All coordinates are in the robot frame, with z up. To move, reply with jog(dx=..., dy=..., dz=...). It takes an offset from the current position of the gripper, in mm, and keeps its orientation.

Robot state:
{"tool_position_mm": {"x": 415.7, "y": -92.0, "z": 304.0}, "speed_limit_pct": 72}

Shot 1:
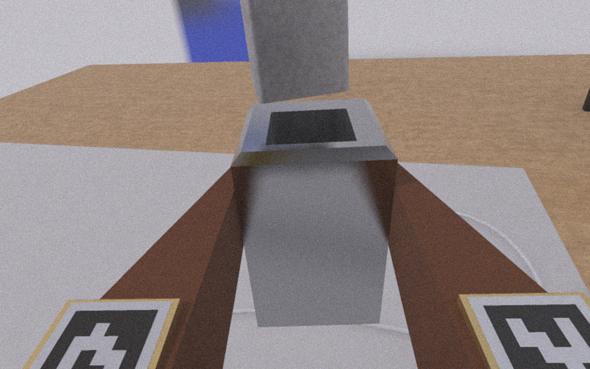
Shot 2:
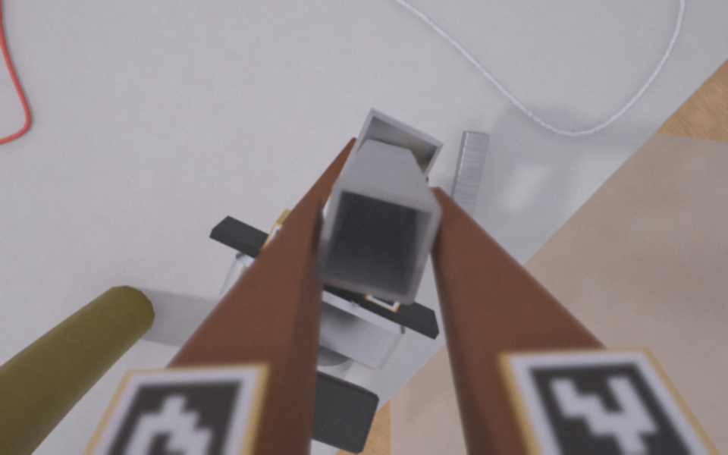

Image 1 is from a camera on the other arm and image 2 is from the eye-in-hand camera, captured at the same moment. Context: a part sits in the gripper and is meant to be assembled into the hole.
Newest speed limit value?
72%
